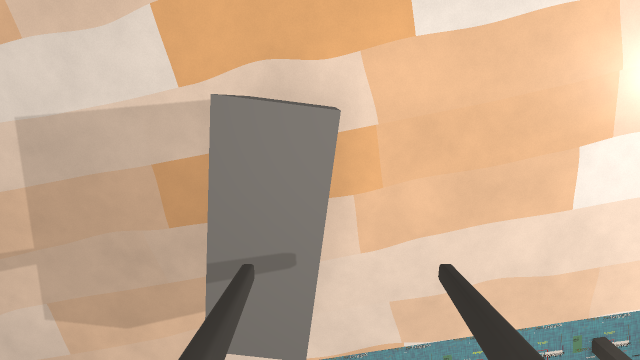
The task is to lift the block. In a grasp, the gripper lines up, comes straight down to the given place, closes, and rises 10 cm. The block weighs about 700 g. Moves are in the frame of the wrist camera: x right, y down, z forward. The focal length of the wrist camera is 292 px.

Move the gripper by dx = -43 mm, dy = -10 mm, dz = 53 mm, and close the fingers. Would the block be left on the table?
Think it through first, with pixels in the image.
Open fingertips: (206, 229) and (337, 229)
Their height above the table: 55 mm
Way in: clear.
The fingers overlap it by 22 mm from their tips.
Width at the pads: 66 mm
Once gripped, the pads press on it about 5° from head-on.
Weight: about 700 g
Center of mass: (275, 219), 1 mm horizontally from the middle of where it's gripped
The pads can hold that.
Answer: No

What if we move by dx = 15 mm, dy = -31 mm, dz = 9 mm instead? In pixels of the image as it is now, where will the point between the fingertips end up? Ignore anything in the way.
(374, 201)

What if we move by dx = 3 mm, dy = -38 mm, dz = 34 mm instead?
(345, 186)
